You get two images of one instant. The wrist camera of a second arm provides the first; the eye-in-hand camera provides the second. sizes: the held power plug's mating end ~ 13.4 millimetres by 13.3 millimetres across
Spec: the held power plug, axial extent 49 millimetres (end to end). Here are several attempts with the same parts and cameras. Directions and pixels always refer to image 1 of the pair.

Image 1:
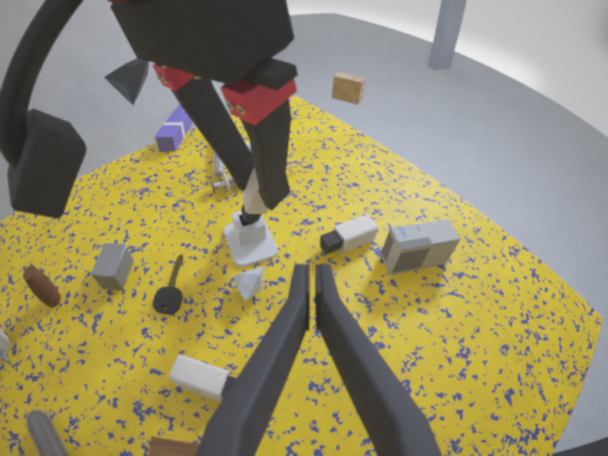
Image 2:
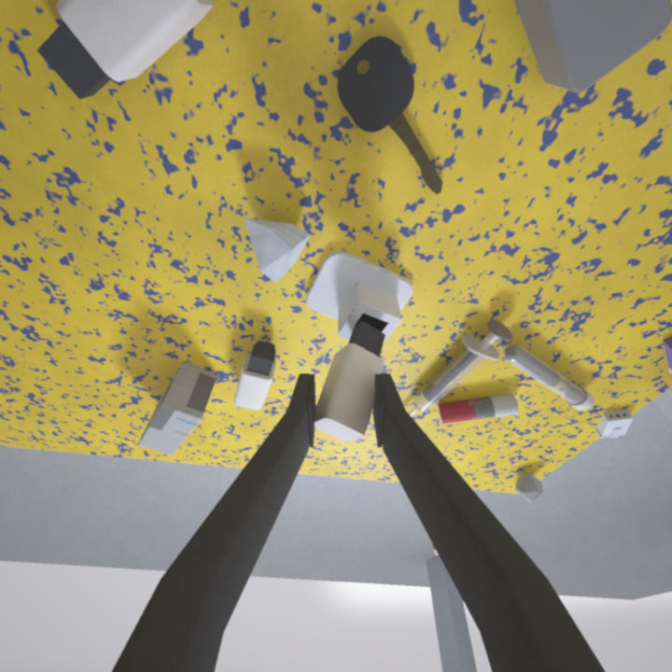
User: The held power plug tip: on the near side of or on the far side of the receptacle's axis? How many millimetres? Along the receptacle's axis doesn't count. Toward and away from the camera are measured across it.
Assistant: Near side, 0.4 mm
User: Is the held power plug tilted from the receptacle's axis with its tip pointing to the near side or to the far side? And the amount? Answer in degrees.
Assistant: Far side, 5°
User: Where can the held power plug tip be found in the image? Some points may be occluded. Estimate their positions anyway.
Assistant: (249, 216)
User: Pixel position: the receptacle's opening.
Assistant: (248, 218)

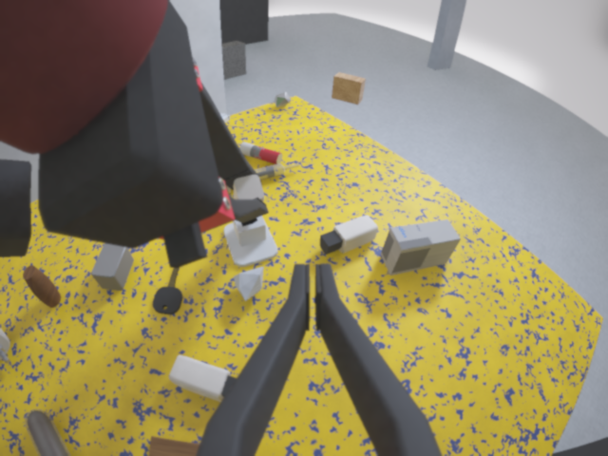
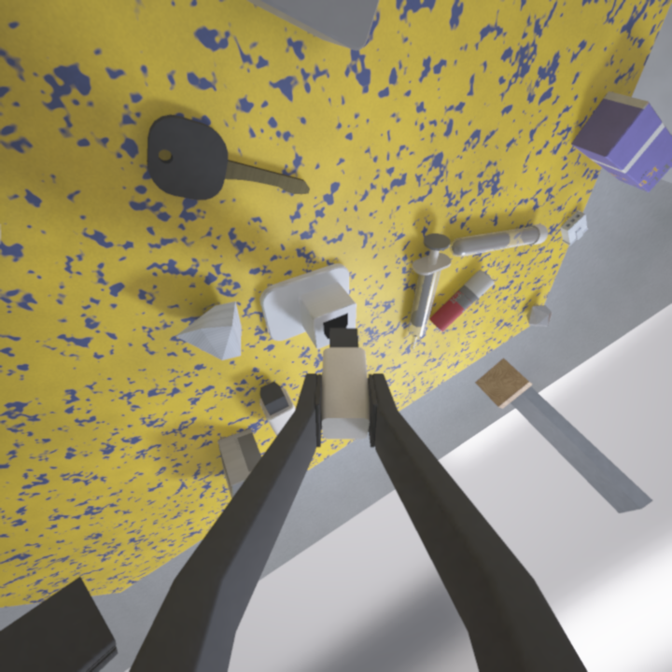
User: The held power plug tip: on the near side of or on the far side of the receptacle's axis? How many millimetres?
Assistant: 0.0 mm
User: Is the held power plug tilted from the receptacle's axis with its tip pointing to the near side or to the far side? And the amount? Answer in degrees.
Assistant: Far side, 28°
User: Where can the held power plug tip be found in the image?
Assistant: (247, 212)
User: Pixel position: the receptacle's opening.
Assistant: (248, 218)

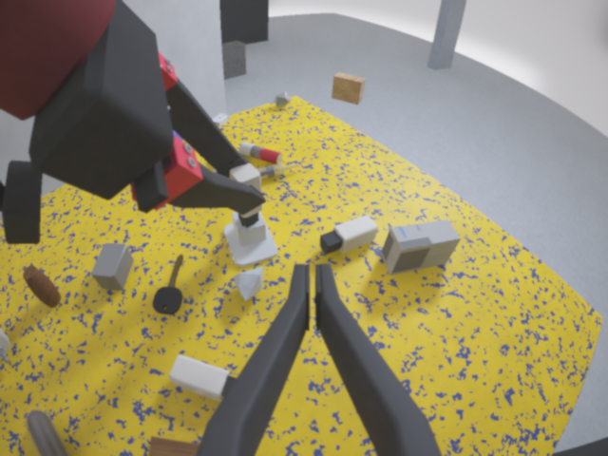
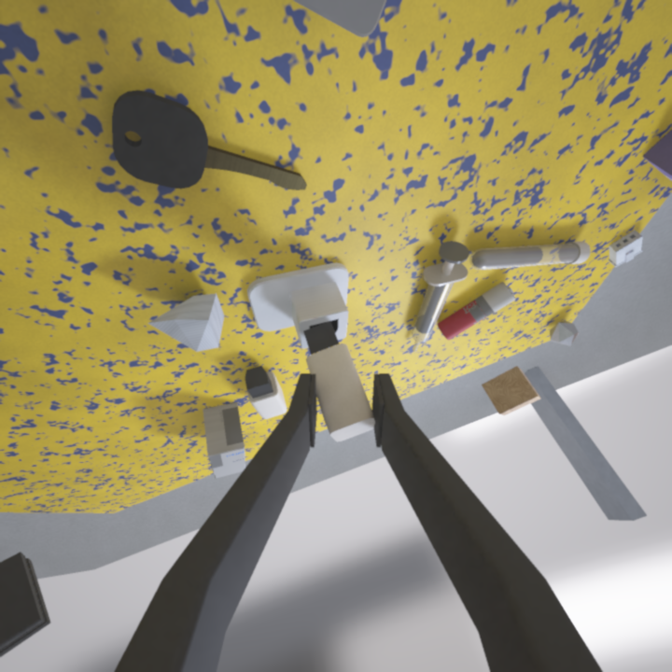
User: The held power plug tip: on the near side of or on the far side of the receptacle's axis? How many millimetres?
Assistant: Near side, 1.9 mm
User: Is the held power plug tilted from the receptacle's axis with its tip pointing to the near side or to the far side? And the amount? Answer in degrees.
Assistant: 0°
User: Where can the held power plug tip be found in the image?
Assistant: (249, 220)
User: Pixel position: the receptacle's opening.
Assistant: (248, 218)

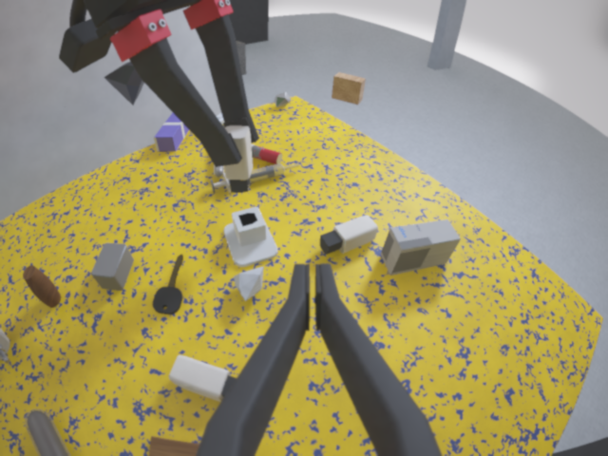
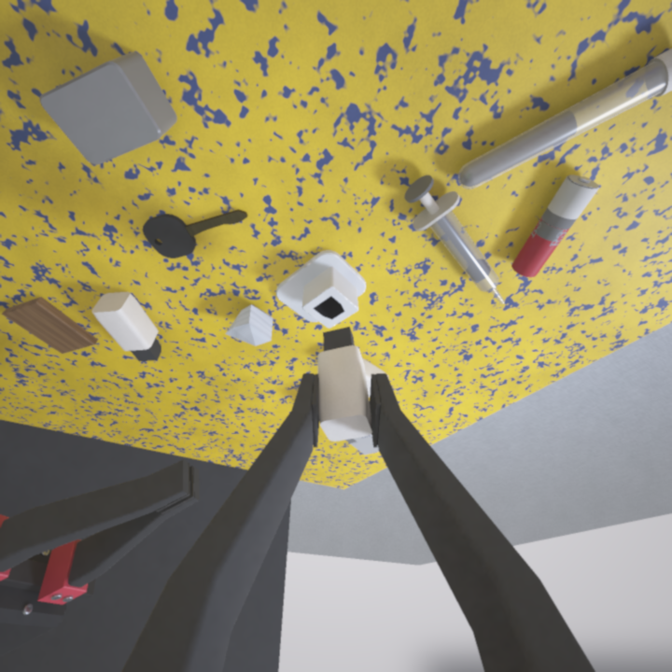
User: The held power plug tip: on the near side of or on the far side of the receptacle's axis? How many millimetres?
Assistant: Far side, 7.3 mm
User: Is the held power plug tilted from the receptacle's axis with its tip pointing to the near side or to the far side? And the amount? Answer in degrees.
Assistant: Near side, 3°
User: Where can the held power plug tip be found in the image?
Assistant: (241, 187)
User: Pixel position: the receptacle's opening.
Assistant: (248, 218)

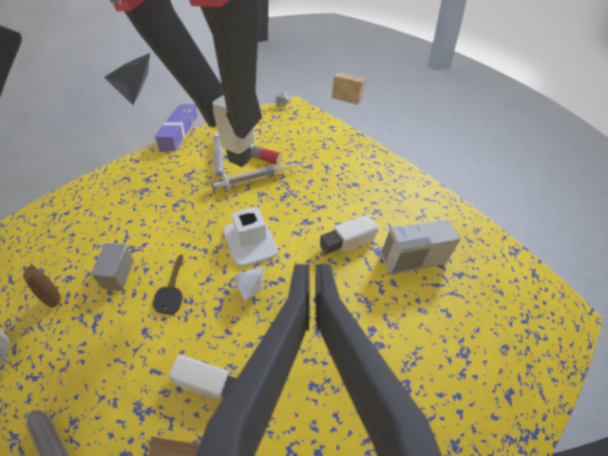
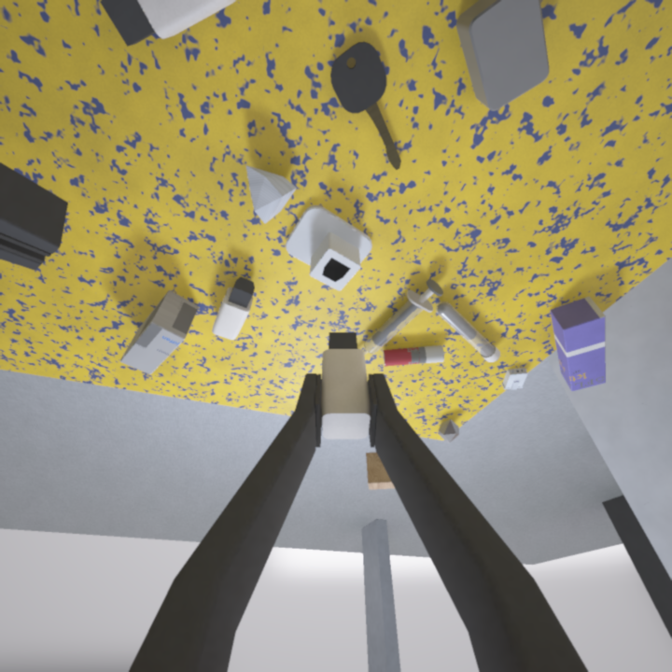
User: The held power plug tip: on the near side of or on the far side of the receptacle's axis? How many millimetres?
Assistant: Far side, 4.5 mm
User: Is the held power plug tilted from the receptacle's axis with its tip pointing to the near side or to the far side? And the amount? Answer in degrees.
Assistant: Far side, 4°
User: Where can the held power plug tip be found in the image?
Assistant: (241, 159)
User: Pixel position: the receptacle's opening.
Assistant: (248, 218)
